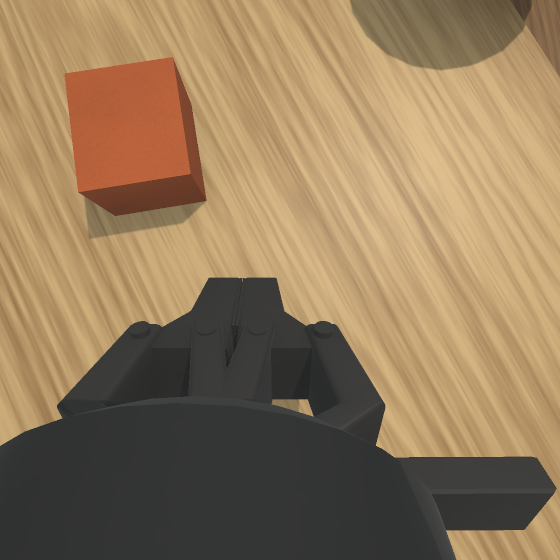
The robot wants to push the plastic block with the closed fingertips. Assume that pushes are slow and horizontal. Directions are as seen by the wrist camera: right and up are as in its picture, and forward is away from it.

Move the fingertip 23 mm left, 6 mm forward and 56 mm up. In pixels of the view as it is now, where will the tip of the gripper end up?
(176, 127)

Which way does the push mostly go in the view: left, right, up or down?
up

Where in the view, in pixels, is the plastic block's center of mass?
(141, 142)

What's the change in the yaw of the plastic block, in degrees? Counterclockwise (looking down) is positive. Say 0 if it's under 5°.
32
